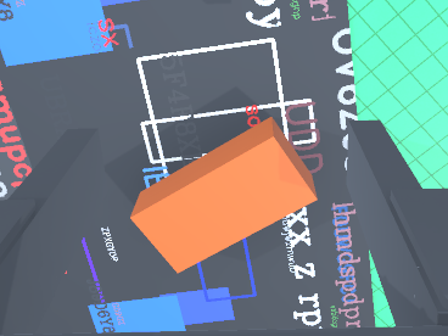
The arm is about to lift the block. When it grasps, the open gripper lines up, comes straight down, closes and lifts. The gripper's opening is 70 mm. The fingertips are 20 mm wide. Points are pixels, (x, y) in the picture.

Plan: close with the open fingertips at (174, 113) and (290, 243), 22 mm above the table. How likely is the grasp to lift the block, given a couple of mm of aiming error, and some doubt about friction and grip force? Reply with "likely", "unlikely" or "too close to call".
unlikely
